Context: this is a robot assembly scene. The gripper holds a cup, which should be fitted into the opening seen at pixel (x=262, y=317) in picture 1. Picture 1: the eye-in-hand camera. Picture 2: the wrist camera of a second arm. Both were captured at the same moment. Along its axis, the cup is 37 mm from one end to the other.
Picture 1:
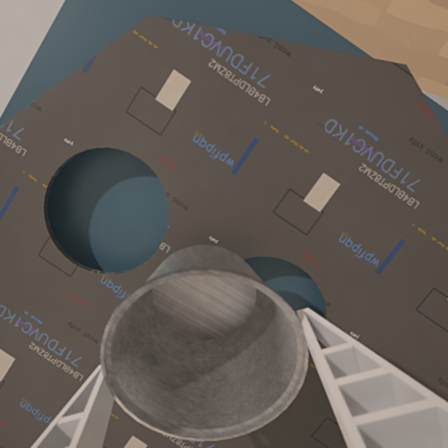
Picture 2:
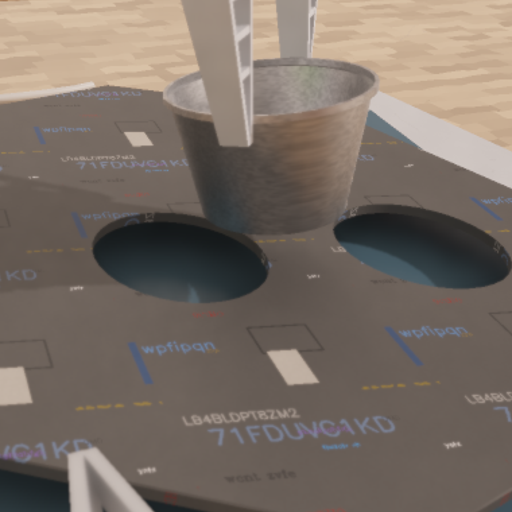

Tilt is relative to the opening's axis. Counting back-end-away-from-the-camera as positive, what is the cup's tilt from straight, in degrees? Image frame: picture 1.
12 degrees

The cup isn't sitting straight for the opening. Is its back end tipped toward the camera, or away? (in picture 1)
Away

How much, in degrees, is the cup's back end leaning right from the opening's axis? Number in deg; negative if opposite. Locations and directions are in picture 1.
3

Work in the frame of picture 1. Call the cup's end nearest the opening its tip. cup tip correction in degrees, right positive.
3

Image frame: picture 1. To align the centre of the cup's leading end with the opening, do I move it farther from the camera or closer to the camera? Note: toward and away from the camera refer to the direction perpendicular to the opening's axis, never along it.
farther

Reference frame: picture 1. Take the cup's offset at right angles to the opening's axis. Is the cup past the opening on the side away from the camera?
No
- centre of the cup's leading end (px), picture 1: [204, 295]
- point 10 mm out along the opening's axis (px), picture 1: [265, 328]
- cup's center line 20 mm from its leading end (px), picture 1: [204, 326]
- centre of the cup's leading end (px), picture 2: [272, 206]
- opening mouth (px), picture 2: [179, 253]
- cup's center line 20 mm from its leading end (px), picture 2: [270, 142]
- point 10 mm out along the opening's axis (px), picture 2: [183, 224]
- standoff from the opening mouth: 14.2 mm
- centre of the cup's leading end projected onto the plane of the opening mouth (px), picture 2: [265, 247]
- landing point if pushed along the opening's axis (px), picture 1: [206, 283]

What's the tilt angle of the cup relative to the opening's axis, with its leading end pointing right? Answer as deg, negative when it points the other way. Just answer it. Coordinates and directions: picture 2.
11

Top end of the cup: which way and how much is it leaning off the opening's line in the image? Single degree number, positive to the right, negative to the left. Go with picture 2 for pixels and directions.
-11°
